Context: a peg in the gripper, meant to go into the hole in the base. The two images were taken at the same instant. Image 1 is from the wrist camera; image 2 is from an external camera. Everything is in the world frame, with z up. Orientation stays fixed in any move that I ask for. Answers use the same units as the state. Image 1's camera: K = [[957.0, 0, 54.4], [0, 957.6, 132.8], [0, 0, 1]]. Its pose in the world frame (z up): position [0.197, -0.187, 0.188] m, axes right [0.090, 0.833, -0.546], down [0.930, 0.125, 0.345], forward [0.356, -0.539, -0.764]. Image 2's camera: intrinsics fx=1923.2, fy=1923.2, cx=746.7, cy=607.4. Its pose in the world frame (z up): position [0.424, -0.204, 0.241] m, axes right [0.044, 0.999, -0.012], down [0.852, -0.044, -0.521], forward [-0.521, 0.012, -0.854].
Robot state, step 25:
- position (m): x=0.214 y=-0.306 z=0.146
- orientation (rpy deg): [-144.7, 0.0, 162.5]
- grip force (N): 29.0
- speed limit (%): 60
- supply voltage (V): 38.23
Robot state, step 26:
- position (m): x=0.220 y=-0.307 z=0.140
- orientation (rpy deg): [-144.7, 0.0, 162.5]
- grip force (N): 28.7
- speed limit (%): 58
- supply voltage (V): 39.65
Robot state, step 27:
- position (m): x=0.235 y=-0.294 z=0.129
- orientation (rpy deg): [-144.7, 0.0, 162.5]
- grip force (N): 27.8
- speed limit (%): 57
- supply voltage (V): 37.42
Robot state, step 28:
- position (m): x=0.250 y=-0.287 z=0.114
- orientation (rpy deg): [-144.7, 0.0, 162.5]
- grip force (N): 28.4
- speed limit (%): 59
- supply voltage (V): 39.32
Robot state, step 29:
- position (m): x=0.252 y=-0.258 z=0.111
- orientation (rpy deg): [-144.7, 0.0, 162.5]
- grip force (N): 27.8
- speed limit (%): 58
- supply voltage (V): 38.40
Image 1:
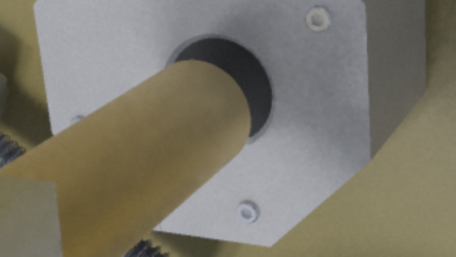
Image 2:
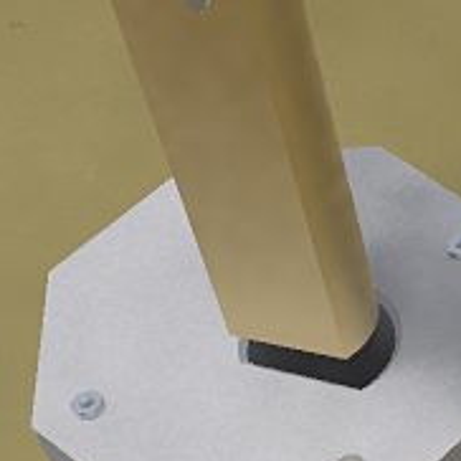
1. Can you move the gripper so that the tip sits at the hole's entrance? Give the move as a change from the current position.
x=-0.002 y=0.001 z=-0.007

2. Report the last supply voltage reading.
38.40 V
